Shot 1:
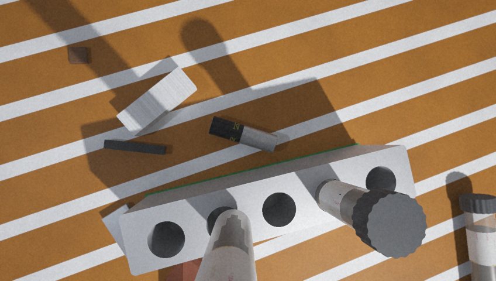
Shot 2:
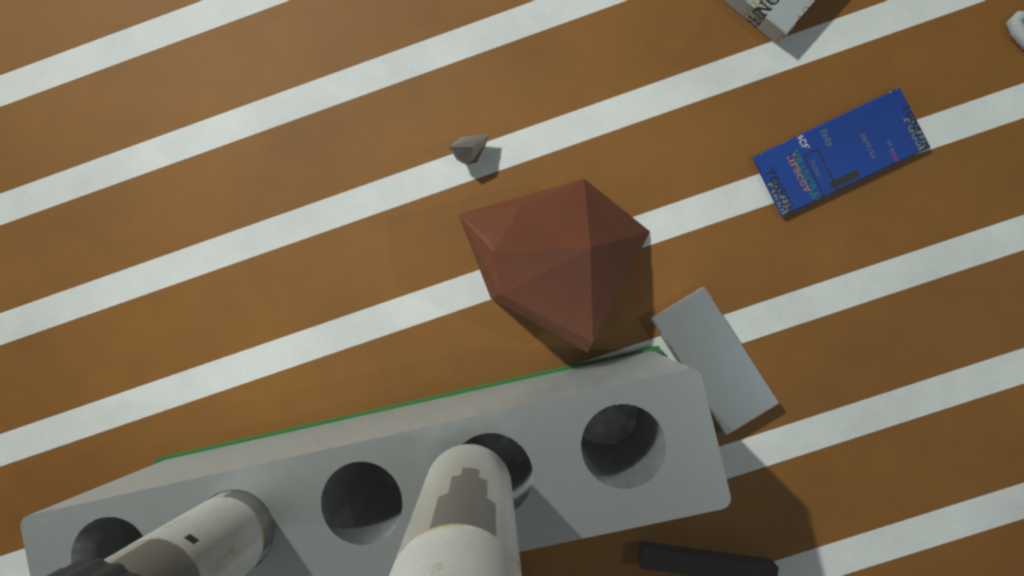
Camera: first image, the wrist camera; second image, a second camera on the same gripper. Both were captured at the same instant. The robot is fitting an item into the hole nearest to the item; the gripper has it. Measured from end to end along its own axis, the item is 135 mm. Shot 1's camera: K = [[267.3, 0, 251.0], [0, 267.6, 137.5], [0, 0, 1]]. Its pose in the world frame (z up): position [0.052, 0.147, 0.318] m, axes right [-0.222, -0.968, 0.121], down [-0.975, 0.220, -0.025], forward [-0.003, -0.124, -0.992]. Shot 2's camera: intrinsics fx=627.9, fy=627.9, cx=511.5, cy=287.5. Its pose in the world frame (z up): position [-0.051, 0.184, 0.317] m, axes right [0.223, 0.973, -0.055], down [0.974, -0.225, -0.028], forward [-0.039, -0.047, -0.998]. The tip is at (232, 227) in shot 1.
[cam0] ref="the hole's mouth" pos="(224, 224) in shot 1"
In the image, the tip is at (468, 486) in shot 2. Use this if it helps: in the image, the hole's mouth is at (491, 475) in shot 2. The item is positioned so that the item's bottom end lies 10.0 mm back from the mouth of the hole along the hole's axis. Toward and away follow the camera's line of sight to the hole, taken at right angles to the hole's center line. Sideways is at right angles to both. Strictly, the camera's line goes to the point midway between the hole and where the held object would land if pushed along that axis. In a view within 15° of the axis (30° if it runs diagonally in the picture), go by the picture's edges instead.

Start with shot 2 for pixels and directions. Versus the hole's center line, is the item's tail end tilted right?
Yes

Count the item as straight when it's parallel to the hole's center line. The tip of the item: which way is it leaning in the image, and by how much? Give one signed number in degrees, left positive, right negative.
5°

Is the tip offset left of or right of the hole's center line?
Left

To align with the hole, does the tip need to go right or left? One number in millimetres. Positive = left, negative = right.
-5

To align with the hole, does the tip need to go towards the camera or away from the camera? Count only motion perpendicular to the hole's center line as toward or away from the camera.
Towards
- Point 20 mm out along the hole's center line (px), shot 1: (224, 233)
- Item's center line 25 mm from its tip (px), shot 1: (231, 240)
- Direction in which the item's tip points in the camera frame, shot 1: [-0.03, 0.03, 1.00]
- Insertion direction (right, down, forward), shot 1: [-0.12, 0.02, 0.99]
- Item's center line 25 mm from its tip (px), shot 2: (465, 515)
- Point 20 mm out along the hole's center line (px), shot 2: (484, 494)
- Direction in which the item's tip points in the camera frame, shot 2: [-0.03, 0.03, 1.00]
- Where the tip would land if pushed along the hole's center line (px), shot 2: (472, 477)
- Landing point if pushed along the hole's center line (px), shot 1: (232, 223)

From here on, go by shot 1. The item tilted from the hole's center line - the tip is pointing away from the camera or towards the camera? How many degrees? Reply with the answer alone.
1° away
